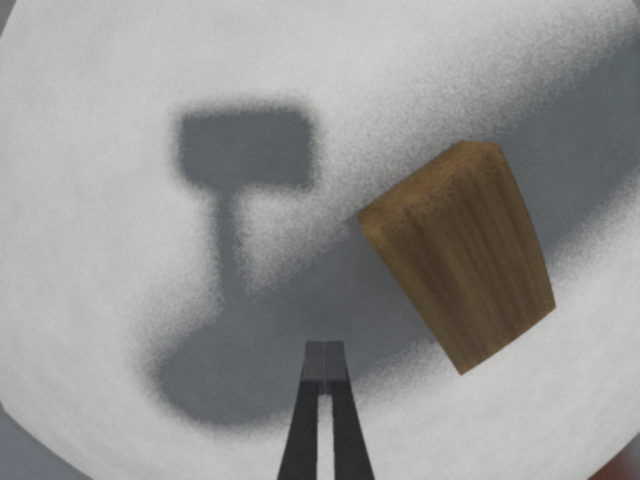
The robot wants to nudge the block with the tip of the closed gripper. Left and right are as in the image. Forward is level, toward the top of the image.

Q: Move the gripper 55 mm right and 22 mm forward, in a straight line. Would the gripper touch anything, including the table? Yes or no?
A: Yes
